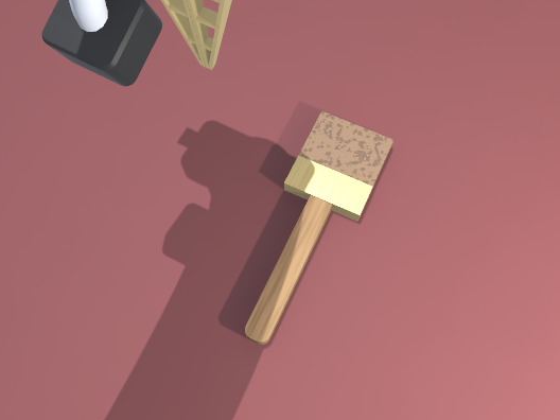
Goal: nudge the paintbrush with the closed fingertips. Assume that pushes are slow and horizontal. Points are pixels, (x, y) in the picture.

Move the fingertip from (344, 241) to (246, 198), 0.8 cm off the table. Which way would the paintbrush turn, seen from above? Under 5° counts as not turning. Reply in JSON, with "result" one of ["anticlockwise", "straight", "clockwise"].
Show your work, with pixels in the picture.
In the picture, it goes mostly left.
The center of mass is at (322, 199).
The push's line passes below the center of mass.
Pushing left, below the center of mass, turns it clockwise.
Answer: {"result": "clockwise"}
